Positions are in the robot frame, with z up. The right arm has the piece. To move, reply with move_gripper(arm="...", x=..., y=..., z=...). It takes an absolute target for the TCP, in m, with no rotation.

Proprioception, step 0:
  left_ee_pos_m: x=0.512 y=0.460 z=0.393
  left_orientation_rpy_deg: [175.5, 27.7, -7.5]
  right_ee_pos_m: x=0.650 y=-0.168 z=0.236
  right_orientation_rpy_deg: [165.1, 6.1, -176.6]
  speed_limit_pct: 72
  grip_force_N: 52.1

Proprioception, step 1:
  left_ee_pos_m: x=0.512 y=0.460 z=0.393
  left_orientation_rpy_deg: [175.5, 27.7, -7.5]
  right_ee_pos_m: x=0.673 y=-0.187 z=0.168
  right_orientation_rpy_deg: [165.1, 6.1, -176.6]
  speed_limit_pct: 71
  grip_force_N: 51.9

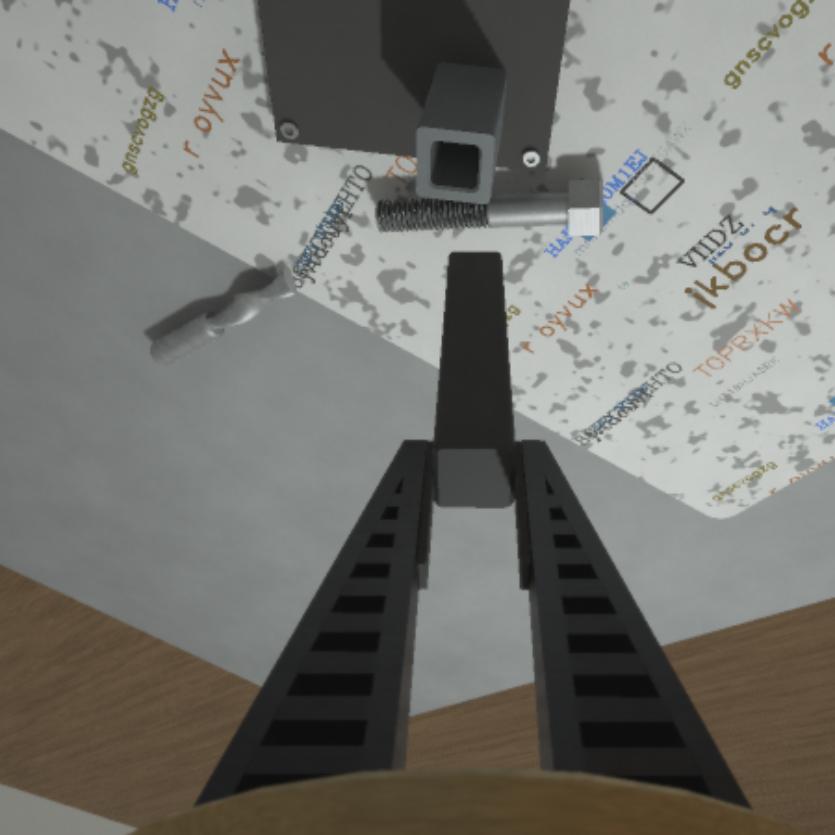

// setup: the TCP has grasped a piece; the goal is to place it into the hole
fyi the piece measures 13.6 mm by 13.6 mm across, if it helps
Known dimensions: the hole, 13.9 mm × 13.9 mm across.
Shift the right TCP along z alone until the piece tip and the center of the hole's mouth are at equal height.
move_gripper(arm="right", x=0.673, y=-0.187, z=0.126)
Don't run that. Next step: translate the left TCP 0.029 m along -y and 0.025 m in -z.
move_gripper(arm="left", x=0.512, y=0.431, z=0.368)
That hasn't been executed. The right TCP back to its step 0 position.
move_gripper(arm="right", x=0.650, y=-0.168, z=0.236)
